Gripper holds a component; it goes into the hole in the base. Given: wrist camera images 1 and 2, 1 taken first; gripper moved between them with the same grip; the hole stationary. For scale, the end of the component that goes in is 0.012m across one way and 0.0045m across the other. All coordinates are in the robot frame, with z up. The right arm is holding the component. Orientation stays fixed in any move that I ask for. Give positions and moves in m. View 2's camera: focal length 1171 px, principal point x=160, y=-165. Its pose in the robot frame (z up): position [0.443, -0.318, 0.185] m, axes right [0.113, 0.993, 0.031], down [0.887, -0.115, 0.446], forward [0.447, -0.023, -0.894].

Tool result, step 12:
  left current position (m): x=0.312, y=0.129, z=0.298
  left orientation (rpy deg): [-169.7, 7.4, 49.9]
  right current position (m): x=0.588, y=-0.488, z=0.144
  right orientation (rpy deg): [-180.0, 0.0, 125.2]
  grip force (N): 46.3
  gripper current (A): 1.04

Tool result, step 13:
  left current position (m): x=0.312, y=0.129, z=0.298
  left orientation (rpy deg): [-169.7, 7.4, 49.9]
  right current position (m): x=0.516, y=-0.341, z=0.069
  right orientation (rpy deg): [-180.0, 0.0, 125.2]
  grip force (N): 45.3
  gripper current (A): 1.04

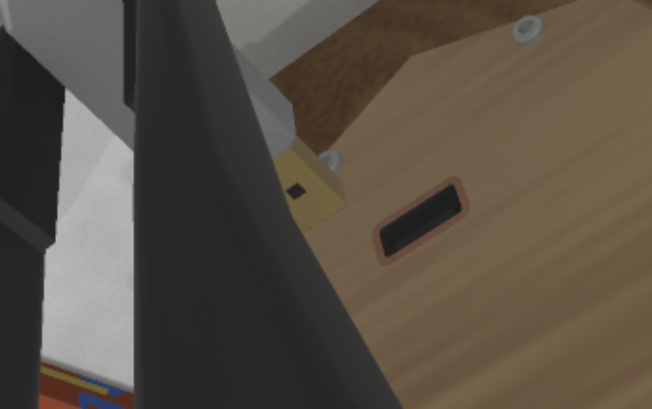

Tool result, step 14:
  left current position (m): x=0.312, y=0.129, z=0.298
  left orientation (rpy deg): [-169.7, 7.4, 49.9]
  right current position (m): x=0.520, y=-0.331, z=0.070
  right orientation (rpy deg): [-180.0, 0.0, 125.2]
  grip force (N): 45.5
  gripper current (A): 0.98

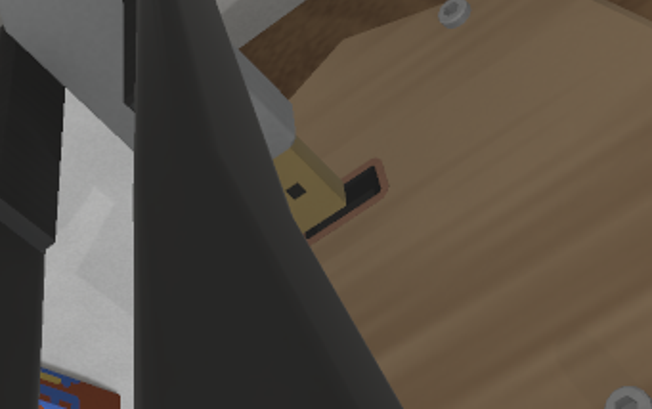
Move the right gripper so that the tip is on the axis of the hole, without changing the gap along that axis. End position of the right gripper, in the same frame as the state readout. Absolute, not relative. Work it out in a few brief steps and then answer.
Now at x=0.520, y=-0.331, z=0.070
Move by x=0.000, y=0.000, z=-0.010
x: 0.520 + 0.000 = 0.520
y: -0.331 + 0.000 = -0.331
z: 0.070 - 0.010 = 0.060
Final answer: x=0.520, y=-0.331, z=0.060
